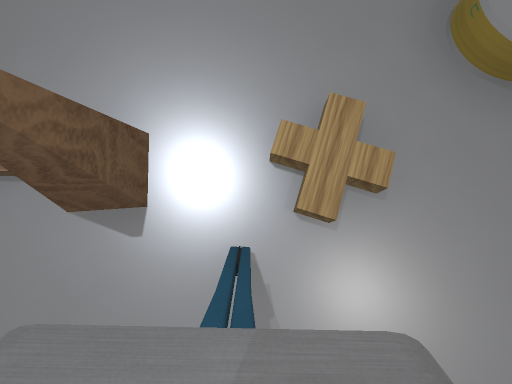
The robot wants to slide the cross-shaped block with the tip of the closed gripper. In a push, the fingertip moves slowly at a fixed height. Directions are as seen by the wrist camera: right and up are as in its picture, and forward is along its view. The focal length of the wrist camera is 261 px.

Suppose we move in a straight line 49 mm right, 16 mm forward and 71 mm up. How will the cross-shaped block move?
It slides, and turns clockwise by about 20° (seen from above).
